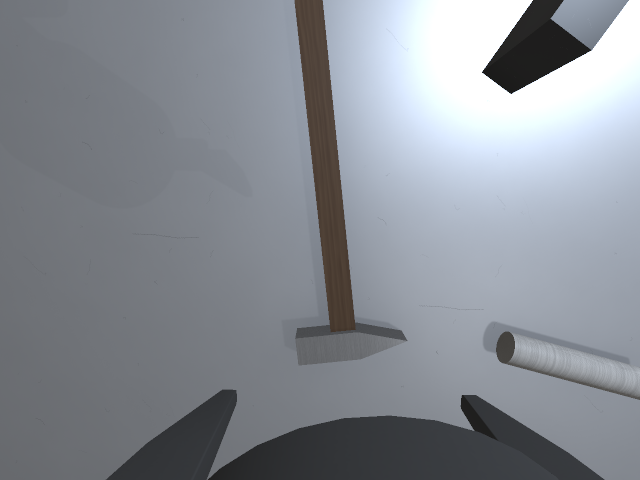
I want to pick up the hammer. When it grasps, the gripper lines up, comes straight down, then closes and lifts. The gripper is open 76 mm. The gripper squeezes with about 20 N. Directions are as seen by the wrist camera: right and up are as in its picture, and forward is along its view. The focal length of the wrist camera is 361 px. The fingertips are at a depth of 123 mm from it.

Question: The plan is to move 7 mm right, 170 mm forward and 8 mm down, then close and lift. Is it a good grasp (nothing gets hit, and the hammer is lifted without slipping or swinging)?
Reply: Yes.

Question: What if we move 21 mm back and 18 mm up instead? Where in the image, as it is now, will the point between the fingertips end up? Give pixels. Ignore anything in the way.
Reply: (354, 368)

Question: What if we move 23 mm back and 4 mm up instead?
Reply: (355, 422)

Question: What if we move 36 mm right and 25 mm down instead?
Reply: (454, 471)

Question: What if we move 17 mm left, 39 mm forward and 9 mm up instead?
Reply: (304, 340)

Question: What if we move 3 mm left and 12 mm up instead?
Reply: (339, 363)

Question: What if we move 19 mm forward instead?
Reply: (344, 376)

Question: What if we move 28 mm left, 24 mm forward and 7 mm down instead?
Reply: (275, 390)

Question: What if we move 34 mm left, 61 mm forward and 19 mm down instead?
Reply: (271, 383)
